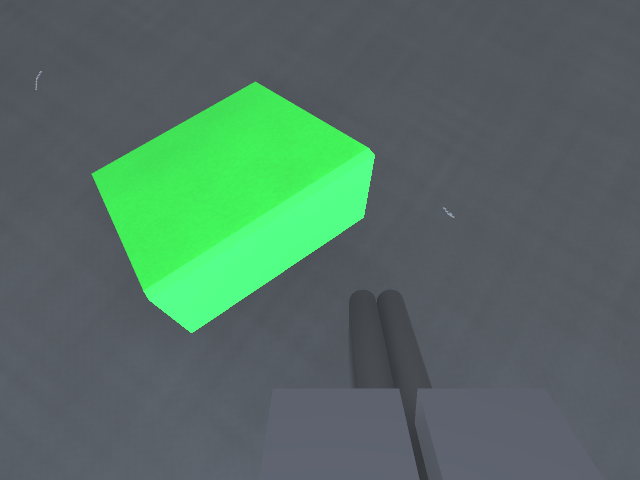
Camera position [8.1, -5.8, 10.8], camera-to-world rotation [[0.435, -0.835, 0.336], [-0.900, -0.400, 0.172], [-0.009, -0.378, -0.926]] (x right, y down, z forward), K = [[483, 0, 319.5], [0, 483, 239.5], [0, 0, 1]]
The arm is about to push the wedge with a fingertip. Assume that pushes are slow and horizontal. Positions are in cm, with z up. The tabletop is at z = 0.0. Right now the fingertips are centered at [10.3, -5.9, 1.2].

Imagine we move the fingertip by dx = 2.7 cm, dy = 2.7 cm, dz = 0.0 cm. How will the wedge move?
It slides, and turns counterclockwise by about 30° (seen from above).

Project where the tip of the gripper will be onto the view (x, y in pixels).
[312, 175]
